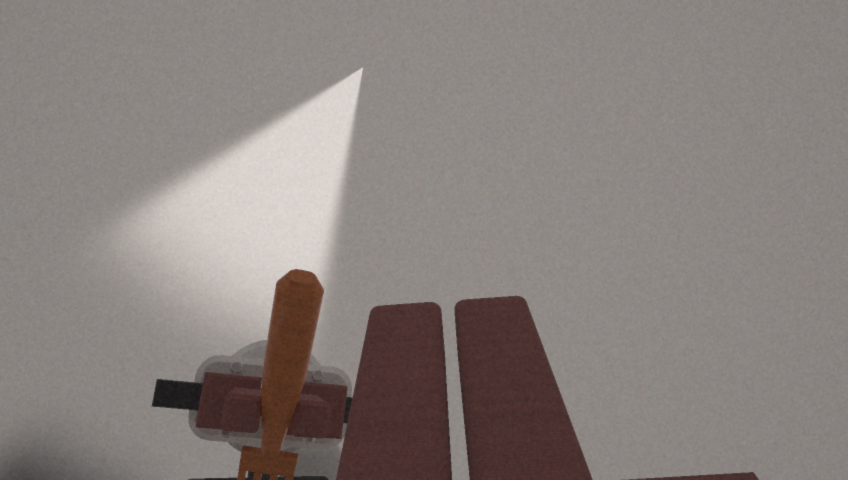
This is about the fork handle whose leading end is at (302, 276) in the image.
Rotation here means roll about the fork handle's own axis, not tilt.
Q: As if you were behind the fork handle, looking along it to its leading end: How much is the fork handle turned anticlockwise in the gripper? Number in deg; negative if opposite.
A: +5.1
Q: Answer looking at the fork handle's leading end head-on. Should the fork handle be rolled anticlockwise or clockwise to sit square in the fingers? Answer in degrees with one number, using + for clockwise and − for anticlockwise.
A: -5.1
